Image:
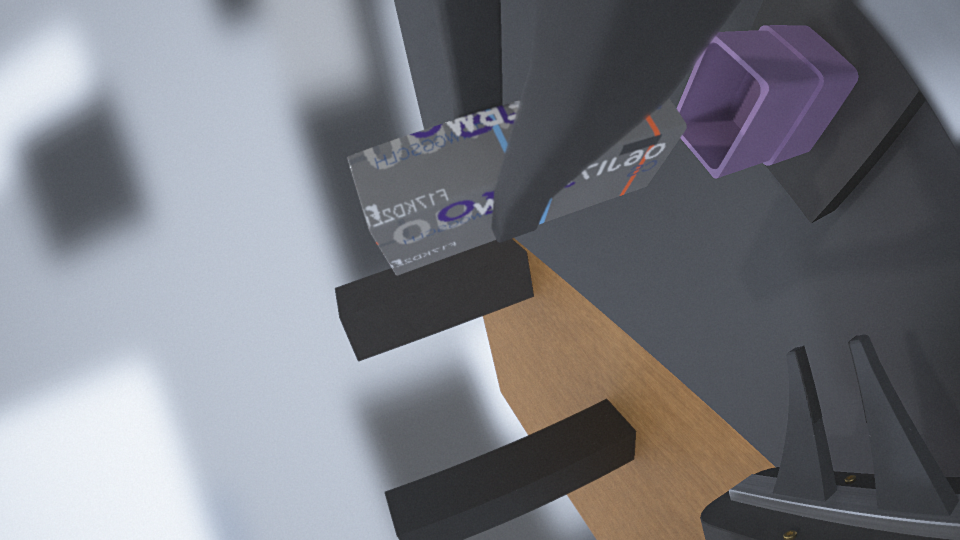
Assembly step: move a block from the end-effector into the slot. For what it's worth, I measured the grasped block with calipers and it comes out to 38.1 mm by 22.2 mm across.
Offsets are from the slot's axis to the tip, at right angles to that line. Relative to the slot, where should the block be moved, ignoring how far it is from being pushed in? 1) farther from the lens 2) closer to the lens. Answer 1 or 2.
1
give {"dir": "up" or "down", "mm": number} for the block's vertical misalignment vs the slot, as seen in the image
{"dir": "down", "mm": 2.8}
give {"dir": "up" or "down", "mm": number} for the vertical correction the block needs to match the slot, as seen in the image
{"dir": "up", "mm": 2.8}
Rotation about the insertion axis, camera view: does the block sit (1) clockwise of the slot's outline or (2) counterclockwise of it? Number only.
1
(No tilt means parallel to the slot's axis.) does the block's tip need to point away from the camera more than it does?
yes
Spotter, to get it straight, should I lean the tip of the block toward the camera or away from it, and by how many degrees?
Away from the camera, 6°
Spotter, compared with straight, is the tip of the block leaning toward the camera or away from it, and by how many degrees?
Toward the camera, 6°
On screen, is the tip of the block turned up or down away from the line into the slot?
up
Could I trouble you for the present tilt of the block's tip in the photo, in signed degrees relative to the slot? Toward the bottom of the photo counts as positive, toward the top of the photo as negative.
-2°
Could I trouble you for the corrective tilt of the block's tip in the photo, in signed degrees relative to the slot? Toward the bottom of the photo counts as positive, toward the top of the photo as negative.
+2°
